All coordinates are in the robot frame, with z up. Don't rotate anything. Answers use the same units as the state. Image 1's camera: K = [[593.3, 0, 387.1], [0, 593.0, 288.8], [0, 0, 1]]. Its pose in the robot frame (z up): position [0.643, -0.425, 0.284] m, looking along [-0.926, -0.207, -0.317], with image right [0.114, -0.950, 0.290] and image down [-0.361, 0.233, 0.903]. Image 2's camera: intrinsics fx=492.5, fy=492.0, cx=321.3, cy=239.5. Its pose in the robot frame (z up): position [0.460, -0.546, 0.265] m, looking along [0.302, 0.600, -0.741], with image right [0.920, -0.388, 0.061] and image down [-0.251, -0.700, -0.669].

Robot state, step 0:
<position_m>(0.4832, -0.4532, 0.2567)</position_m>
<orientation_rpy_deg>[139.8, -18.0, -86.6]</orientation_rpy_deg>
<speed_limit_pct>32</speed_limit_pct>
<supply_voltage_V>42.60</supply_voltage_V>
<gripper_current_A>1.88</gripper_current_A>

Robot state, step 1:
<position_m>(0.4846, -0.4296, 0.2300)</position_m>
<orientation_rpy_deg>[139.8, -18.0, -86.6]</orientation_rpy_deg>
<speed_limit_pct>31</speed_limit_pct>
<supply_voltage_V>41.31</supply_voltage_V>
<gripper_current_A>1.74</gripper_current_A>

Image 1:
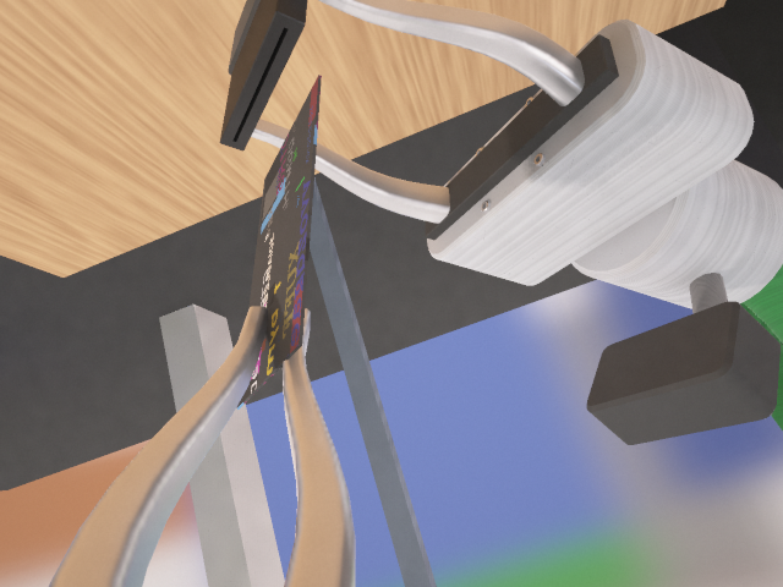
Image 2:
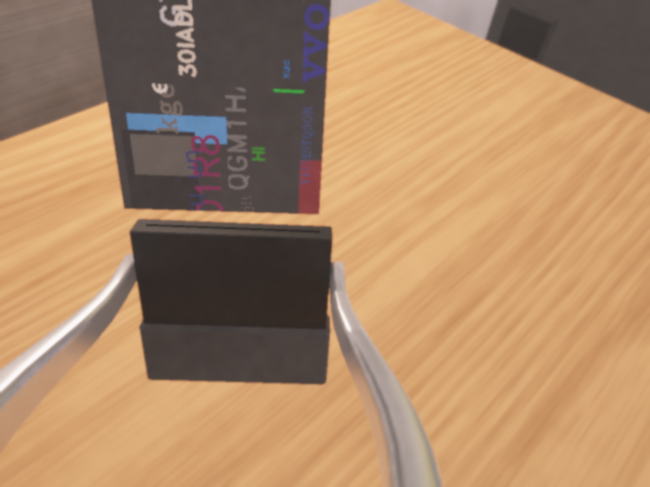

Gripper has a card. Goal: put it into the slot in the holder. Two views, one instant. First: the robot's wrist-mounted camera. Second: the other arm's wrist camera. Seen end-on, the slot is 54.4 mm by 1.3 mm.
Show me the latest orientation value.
[139.8, -18.0, -86.6]
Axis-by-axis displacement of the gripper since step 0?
(0.0014, 0.0236, -0.0267)
